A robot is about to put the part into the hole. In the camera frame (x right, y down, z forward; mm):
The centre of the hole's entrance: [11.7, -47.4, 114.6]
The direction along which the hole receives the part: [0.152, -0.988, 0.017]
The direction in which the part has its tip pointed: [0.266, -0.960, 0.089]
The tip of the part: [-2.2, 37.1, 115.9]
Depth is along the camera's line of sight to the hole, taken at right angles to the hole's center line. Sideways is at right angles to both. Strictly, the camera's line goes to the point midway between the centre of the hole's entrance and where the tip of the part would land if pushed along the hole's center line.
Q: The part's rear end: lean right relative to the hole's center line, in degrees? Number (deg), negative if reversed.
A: -7

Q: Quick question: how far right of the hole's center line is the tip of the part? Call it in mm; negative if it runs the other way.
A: -1.1

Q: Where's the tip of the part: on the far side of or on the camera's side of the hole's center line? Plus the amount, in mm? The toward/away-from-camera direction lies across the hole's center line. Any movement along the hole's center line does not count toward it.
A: far side, 2.8 mm

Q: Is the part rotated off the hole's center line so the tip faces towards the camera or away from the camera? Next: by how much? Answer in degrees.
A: away, 4 degrees
